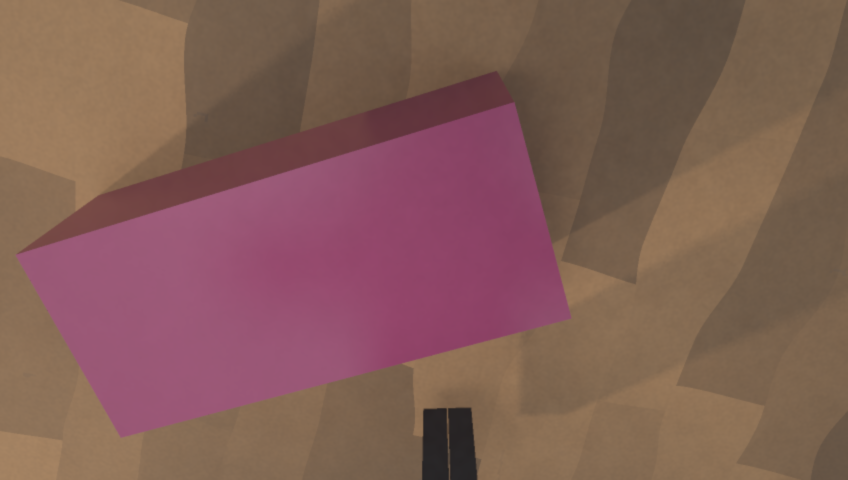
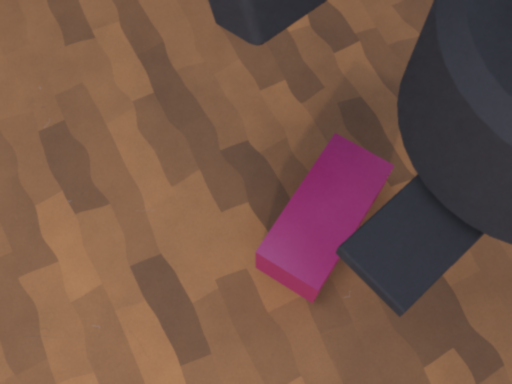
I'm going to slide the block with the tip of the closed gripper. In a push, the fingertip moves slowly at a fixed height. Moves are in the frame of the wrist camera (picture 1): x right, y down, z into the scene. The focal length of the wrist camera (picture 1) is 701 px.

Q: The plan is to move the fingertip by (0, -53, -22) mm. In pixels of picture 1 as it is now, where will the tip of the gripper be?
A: (450, 126)

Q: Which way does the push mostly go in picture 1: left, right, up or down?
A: up

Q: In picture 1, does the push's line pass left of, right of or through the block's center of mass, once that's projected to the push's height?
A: Right of it

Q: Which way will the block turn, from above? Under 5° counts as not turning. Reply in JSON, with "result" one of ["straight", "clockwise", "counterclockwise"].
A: {"result": "counterclockwise"}
